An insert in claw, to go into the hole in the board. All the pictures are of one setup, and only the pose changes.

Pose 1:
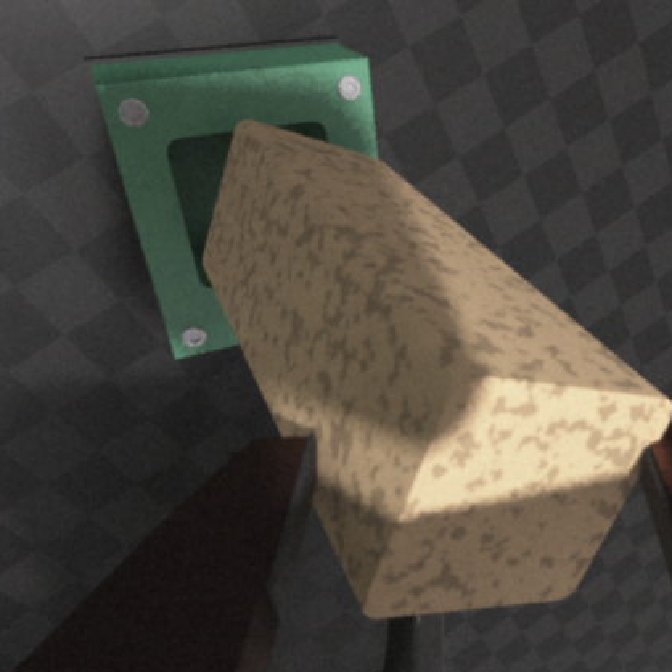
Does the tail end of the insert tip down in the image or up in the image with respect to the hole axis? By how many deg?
Down, 3 degrees

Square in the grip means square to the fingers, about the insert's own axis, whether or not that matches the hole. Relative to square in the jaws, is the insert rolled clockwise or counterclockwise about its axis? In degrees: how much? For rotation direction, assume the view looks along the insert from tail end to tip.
Clockwise, 26 degrees

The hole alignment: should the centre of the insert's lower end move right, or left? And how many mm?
Left, 6 mm

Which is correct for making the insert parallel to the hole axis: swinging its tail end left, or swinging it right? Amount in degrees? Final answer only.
Left, 2 degrees

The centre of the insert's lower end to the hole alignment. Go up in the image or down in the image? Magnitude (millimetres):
0 mm

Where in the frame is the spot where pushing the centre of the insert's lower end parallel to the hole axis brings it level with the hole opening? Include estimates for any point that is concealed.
(286, 202)

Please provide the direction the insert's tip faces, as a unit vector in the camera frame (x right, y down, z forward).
[-0.46, -0.52, 0.72]

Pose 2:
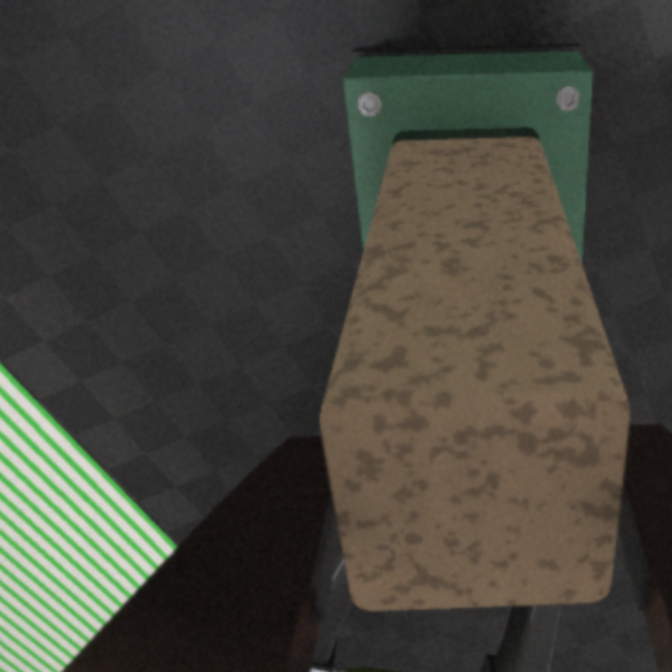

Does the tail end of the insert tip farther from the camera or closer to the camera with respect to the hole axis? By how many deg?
0 degrees

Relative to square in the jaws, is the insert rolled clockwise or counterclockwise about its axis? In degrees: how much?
0 degrees

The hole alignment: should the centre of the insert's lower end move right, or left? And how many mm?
0 mm

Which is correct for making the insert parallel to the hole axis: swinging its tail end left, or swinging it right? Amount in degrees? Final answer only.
0 degrees

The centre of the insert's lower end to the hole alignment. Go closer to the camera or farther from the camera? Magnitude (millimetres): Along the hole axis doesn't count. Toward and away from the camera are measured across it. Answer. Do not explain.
0 mm

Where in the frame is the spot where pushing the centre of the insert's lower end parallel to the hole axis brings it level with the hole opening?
(468, 201)

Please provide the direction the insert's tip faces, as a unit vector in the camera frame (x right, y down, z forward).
[-0.03, -0.55, 0.83]

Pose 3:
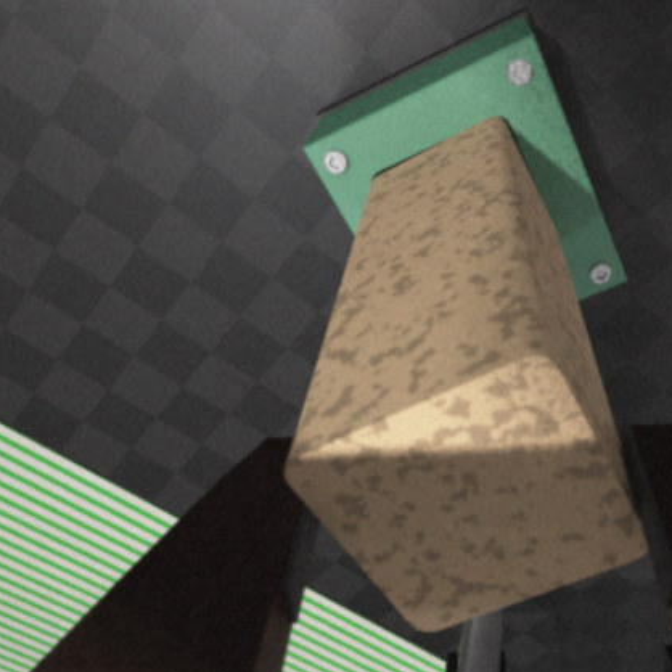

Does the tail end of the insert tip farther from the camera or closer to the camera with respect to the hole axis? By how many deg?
0 degrees

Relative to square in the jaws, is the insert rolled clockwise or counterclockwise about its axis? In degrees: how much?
Counterclockwise, 25 degrees

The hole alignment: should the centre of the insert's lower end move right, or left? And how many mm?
0 mm

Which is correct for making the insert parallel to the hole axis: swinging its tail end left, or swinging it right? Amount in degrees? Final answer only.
0 degrees

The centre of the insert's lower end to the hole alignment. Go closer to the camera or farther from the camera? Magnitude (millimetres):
0 mm

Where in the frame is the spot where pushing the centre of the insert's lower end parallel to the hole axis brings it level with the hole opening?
(466, 212)

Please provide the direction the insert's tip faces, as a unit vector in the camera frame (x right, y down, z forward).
[-0.03, -0.55, 0.83]

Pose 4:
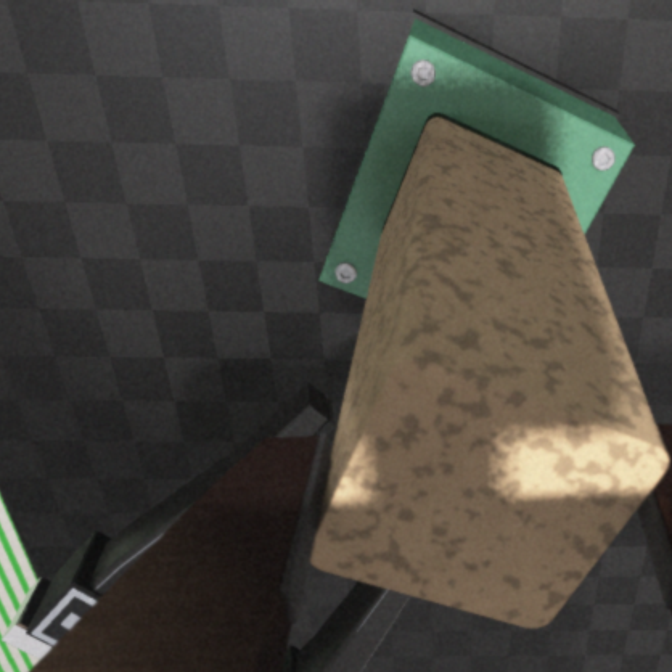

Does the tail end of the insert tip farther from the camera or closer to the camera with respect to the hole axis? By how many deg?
0 degrees

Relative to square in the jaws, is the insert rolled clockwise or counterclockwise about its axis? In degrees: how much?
Clockwise, 26 degrees

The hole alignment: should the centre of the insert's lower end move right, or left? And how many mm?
0 mm

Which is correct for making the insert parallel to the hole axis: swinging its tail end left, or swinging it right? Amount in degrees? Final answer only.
0 degrees

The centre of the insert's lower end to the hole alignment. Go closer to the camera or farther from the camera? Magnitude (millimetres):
0 mm

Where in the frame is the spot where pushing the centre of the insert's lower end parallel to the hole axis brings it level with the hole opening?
(469, 206)

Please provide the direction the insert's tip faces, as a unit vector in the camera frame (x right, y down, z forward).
[-0.03, -0.55, 0.83]

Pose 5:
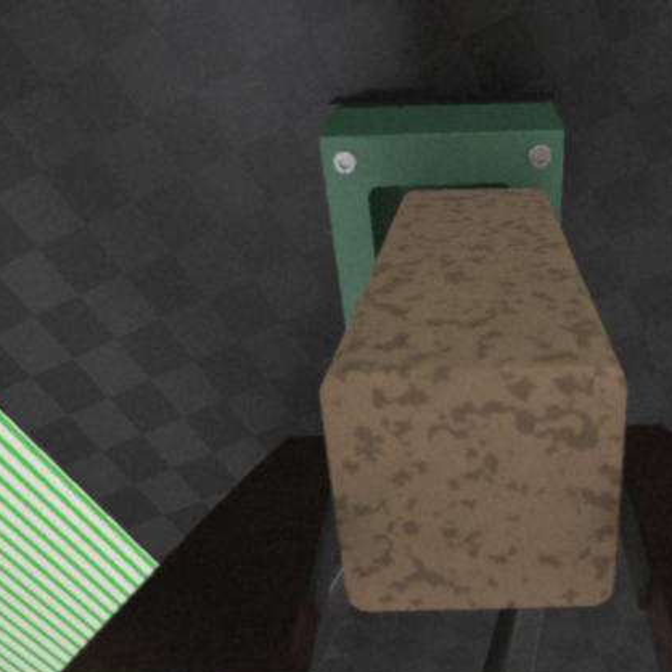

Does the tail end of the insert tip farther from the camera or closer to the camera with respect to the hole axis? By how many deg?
Closer, 8 degrees

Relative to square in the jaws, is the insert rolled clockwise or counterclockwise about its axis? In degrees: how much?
0 degrees

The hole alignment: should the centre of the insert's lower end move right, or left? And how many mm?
Left, 8 mm

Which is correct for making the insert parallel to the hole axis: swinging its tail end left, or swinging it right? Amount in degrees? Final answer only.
Right, 1 degree

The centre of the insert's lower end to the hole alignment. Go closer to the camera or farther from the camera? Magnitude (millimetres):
0 mm

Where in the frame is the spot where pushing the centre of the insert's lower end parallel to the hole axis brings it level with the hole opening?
(476, 252)

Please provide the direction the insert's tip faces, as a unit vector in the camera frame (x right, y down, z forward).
[-0.01, -0.43, 0.90]

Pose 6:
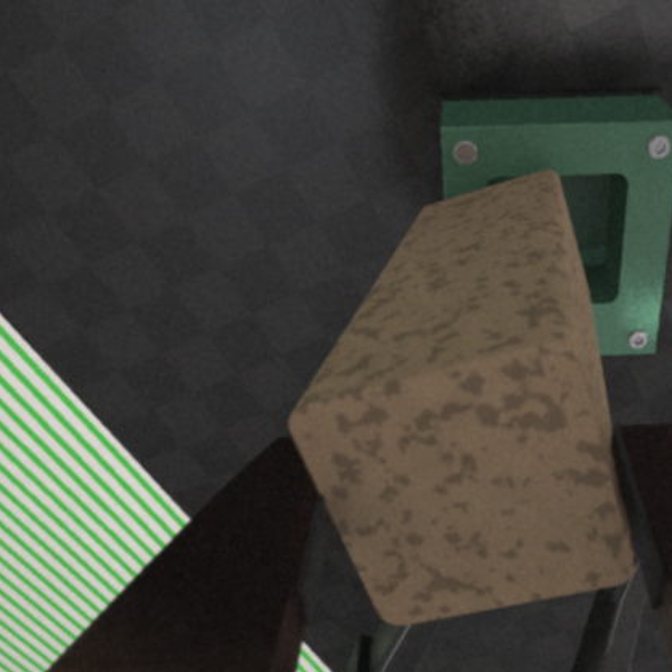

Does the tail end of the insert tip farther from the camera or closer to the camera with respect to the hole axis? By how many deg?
Closer, 8 degrees

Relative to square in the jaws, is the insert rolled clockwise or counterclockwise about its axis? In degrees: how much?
Counterclockwise, 16 degrees

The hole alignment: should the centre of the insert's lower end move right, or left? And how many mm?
Right, 12 mm

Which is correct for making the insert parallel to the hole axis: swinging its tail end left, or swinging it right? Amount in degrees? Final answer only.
Right, 4 degrees

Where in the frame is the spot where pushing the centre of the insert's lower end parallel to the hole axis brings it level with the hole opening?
(504, 245)

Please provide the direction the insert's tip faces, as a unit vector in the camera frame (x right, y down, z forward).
[0.07, -0.44, 0.89]

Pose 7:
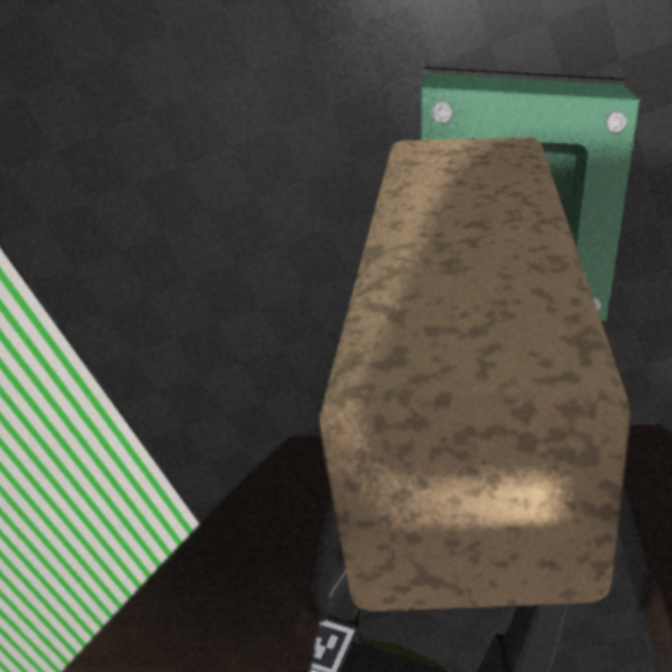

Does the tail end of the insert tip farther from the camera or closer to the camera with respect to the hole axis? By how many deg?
Farther, 3 degrees

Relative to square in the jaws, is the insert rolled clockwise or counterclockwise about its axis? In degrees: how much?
0 degrees

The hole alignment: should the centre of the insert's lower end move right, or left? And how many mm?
Right, 13 mm

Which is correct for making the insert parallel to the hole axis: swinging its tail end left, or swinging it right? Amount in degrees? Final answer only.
Left, 1 degree

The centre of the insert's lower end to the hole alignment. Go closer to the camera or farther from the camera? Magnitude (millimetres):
Farther, 8 mm

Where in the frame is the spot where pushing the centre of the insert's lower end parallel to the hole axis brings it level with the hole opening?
(469, 181)

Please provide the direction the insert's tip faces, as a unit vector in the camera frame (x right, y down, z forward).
[-0.03, -0.55, 0.83]

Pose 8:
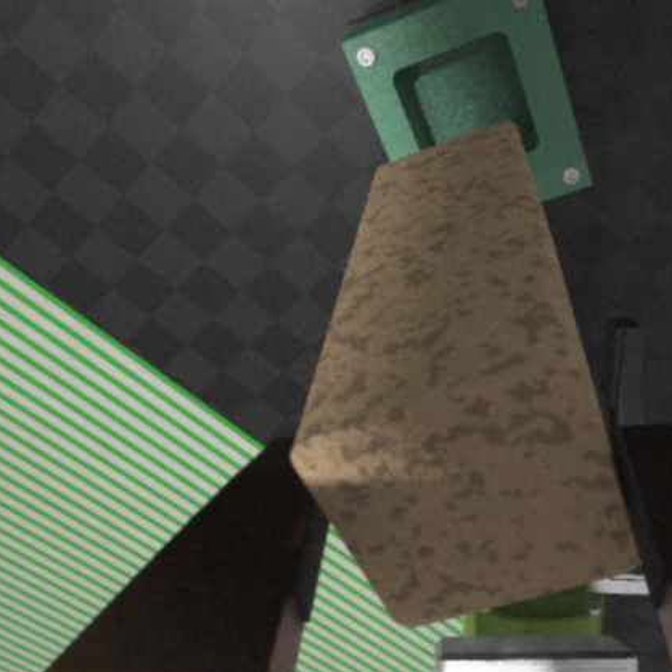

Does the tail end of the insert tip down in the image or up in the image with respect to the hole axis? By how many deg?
0 degrees

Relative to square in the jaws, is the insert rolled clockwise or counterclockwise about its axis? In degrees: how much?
Counterclockwise, 18 degrees

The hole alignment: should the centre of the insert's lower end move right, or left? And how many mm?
Right, 1 mm

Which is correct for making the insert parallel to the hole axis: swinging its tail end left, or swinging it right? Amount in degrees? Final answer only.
0 degrees

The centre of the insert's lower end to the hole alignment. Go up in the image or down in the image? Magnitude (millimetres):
Up, 10 mm

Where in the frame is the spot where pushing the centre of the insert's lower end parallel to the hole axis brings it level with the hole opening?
(465, 147)

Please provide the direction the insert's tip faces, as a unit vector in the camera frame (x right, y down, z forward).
[-0.03, -0.55, 0.83]
